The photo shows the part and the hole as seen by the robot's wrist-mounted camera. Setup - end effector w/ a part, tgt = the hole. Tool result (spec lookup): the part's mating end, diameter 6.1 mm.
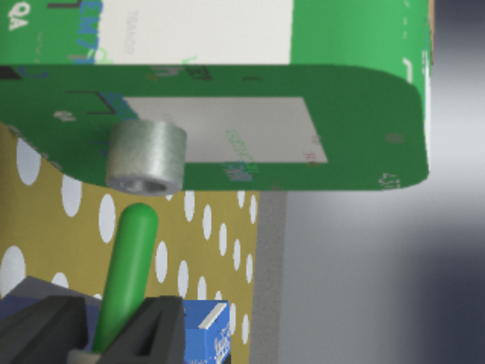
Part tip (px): [142, 203]
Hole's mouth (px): [144, 186]
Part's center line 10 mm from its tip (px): [129, 265]
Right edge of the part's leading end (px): [151, 205]
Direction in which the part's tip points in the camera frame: [0.11, -0.95, 0.30]
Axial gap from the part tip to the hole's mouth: 3 mm
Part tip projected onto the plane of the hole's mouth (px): [144, 186]

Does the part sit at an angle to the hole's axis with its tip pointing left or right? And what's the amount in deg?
6° right

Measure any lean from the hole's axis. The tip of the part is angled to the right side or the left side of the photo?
It is angled to the right side.
